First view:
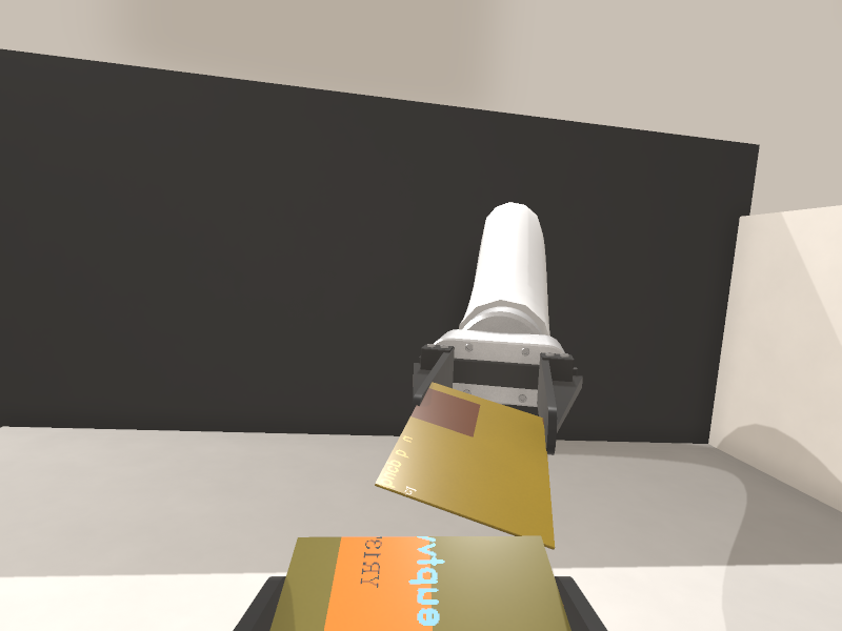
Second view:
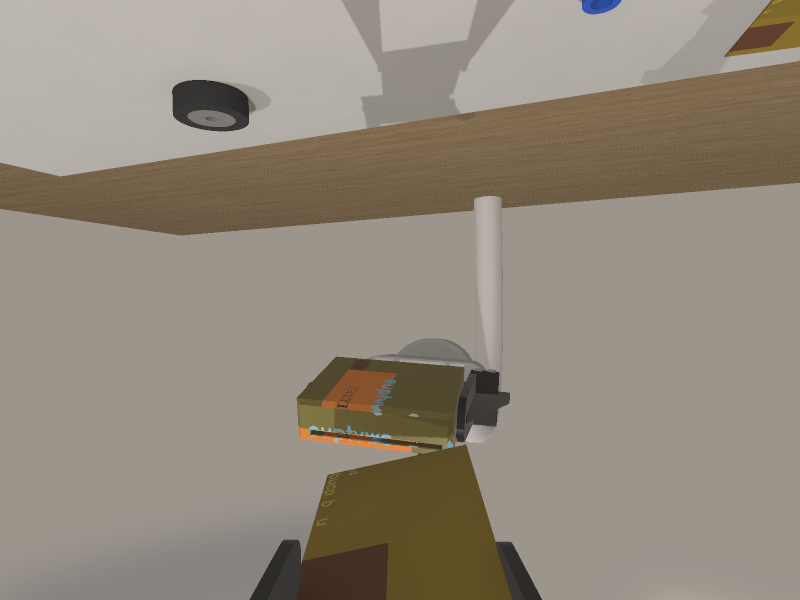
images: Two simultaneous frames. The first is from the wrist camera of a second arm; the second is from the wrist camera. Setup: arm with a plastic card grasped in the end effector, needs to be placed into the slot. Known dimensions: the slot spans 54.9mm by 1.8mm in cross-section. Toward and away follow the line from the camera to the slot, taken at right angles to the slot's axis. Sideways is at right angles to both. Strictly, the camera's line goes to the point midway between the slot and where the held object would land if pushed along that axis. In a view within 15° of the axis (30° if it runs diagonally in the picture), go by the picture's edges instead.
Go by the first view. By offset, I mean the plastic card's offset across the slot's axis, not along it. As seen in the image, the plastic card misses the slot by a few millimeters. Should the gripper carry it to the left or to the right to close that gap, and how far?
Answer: To the left, 11 mm

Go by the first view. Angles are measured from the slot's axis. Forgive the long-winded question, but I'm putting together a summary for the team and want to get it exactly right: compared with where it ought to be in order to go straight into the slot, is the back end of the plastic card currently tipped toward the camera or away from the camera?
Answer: Away

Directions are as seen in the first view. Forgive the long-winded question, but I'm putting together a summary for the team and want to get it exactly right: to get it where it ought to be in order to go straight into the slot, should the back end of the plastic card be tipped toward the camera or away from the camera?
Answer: Toward

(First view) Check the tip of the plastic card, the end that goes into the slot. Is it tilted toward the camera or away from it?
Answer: Toward the camera

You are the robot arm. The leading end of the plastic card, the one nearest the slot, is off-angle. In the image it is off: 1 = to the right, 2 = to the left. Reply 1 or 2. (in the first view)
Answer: 2

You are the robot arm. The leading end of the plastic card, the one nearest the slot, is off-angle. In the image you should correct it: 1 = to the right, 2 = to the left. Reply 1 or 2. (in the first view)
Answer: 1

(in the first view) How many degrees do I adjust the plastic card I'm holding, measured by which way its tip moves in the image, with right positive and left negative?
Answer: 12°

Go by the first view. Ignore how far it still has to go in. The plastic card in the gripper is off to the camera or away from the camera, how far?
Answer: To the camera, 1 mm.
